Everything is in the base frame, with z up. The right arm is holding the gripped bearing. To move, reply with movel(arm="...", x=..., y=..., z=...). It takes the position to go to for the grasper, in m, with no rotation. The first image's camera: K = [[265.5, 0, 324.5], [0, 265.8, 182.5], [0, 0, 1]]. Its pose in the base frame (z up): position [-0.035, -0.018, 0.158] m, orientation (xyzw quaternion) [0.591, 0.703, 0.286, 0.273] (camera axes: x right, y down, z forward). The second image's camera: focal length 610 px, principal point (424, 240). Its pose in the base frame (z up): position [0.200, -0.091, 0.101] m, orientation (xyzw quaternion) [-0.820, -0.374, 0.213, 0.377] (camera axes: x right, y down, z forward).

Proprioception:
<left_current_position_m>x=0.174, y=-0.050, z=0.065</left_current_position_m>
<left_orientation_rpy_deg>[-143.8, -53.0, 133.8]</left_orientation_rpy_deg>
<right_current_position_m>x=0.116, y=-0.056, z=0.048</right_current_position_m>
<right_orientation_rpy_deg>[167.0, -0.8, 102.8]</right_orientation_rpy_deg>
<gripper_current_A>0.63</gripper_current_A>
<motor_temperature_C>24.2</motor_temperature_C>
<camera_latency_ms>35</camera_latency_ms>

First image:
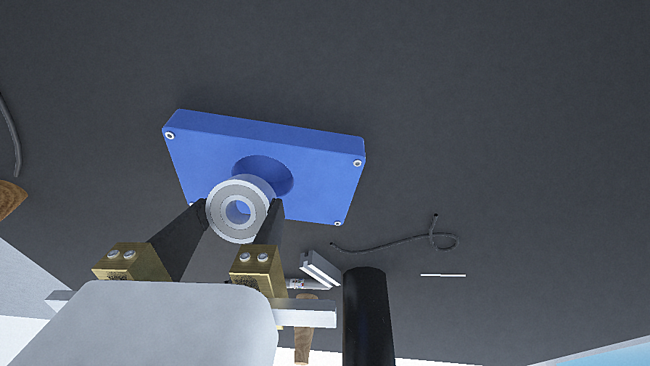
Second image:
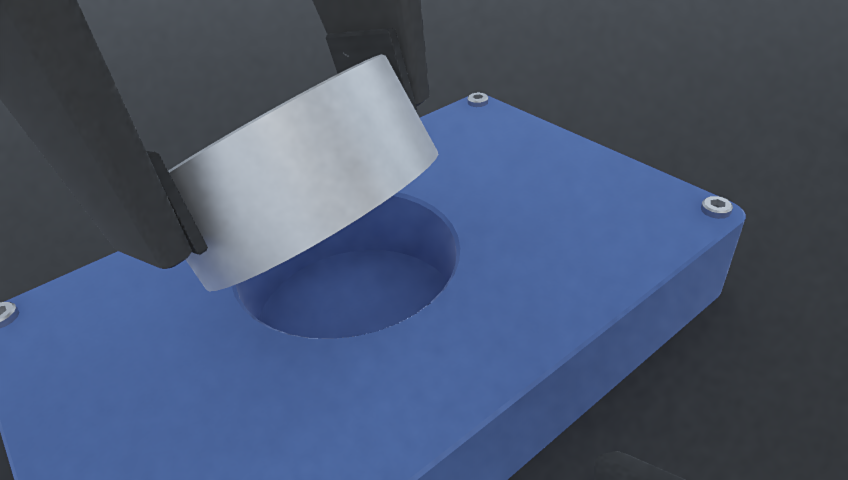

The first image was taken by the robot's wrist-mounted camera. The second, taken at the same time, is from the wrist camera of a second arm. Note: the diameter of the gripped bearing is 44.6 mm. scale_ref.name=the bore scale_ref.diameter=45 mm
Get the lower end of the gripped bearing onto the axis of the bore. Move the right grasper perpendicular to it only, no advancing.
movel(arm="right", x=0.107, y=-0.048, z=0.048)
